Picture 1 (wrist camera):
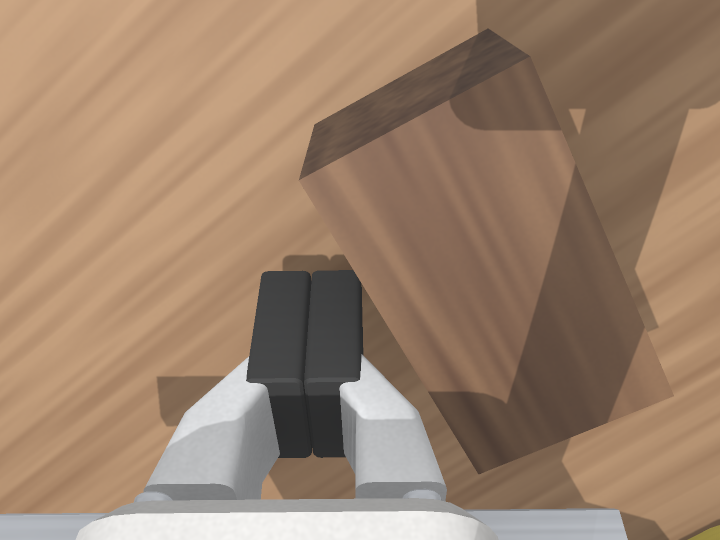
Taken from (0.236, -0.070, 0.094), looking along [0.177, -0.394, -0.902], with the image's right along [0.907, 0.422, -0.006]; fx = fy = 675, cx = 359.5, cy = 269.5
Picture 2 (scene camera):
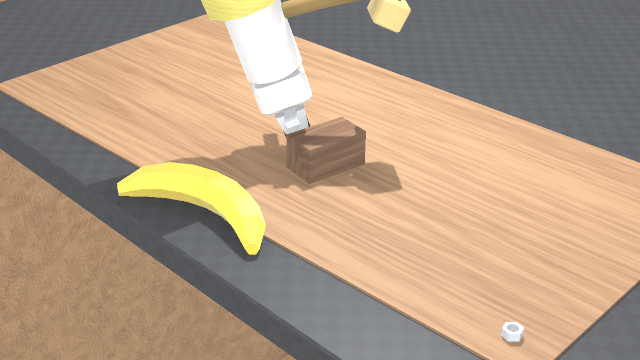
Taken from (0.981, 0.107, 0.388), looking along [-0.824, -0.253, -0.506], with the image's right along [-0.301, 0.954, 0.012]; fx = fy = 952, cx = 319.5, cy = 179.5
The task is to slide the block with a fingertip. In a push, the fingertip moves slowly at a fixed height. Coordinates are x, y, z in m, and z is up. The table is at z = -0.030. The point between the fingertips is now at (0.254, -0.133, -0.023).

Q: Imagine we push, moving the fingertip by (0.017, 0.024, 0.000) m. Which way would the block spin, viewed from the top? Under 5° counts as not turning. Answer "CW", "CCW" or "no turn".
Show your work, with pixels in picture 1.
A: The push goes from (315, 312) to (450, 245).
In picture 1, it goes mostly right.
The center of mass is at (483, 251). Projected to the push's height, it's at (475, 231).
The push's line passes through the center of mass.
Pushing right, through the center of mass, slides it with almost no turn.
Answer: no turn
